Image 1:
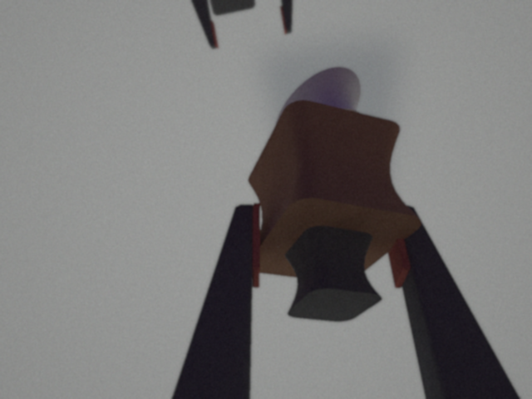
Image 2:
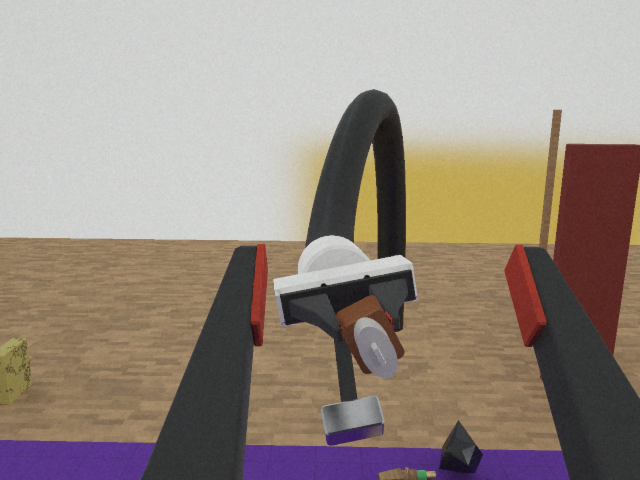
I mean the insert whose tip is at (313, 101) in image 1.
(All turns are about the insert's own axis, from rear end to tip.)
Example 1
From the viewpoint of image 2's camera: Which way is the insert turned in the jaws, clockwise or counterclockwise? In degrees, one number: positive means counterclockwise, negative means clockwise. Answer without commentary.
18
